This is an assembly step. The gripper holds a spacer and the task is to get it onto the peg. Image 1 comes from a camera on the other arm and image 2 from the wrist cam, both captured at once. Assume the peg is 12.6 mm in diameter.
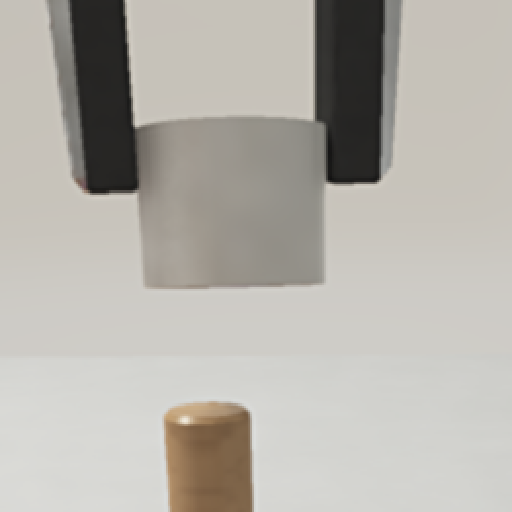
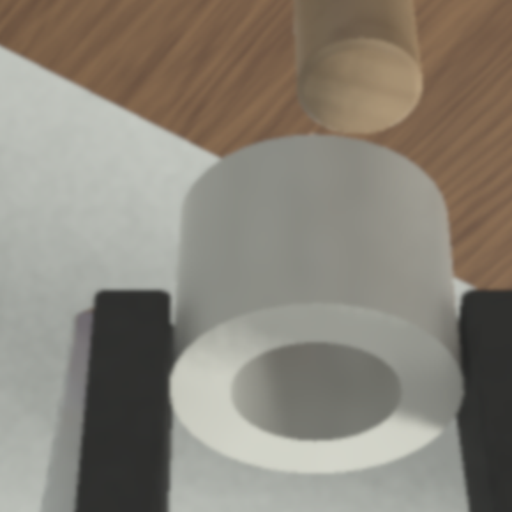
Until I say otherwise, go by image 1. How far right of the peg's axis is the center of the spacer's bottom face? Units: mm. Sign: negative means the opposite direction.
5
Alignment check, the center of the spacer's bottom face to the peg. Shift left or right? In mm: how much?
left, 5 mm
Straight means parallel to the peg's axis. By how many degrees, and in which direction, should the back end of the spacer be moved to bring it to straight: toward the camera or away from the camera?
4°, toward the camera
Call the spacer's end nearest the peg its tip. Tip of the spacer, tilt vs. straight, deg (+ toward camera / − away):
4°
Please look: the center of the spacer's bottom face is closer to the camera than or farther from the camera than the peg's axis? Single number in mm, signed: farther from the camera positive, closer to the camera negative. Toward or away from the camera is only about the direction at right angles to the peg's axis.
4
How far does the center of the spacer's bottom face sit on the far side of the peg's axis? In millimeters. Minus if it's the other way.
4
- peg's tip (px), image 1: (206, 409)
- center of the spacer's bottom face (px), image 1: (234, 286)
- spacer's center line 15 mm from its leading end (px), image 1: (230, 164)
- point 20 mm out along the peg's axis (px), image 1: (198, 254)
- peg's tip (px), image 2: (359, 92)
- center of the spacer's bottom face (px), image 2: (312, 224)
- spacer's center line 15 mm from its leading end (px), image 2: (315, 354)
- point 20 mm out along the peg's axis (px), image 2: (370, 235)
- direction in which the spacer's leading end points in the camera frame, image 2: [0.02, -0.70, 0.71]
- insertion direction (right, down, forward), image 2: [0.01, -0.65, 0.76]
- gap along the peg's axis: 16 mm
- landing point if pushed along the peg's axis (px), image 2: (308, 114)
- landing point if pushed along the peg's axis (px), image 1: (238, 403)
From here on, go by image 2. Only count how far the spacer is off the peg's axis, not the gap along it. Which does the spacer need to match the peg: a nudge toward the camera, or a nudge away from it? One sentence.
It needs a nudge toward the camera.
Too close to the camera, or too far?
Too far.
